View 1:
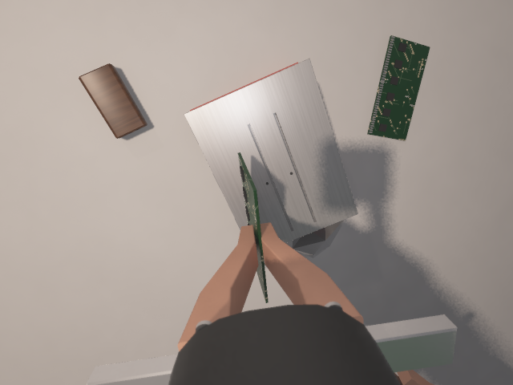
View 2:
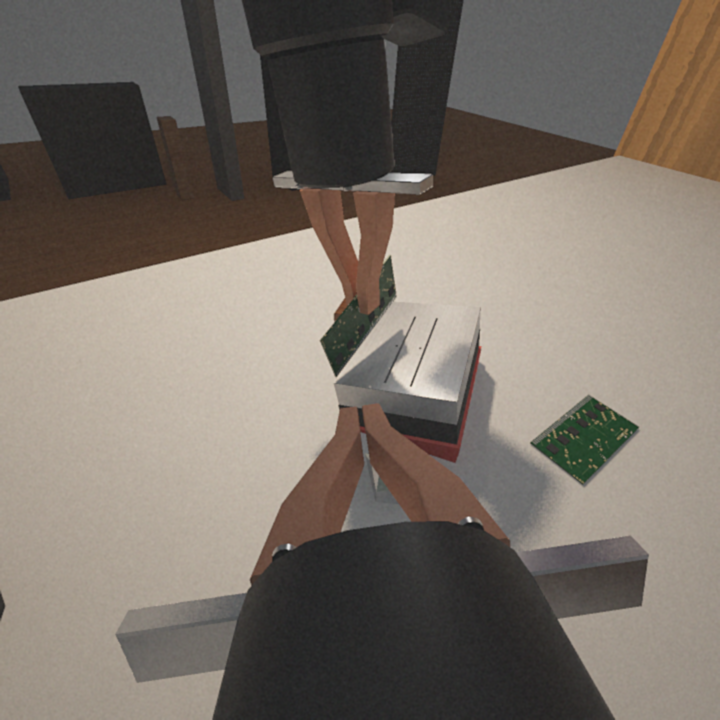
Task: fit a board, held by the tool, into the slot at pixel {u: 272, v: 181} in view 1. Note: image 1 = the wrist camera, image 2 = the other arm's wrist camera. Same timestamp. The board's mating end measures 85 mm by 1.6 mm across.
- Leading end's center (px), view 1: [246, 209]
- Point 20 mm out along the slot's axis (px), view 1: [275, 190]
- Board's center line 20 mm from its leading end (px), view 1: [252, 228]
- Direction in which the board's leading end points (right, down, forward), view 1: [-0.22, -0.52, 0.82]
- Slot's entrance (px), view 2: [401, 346]
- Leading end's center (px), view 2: [367, 334]
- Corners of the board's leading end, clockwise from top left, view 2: [394, 298], [395, 298], [338, 375], [336, 374]
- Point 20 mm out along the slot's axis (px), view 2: [399, 324]
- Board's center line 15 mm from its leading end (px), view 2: [364, 321]
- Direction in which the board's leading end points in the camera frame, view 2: [0.17, 0.57, 0.81]
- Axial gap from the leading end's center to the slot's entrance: 13.5 mm
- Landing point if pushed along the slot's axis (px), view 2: [370, 349]
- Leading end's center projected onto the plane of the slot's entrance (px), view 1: [246, 202]
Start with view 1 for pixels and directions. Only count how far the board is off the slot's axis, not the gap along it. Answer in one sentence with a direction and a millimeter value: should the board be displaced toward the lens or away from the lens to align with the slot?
It should be displaced 11.4 mm toward the lens.
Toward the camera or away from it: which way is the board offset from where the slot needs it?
Away
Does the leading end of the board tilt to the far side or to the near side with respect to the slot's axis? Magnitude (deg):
15° to the near side
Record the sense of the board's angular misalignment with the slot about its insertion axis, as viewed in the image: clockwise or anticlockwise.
clockwise
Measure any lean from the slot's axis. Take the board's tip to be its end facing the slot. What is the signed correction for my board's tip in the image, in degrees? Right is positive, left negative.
6°
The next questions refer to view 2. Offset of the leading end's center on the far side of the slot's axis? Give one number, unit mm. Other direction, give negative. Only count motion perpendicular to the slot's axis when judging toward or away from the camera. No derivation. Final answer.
1.8
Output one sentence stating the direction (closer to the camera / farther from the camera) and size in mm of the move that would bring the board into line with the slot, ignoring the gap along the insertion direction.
Move it 1.8 mm closer to the camera.
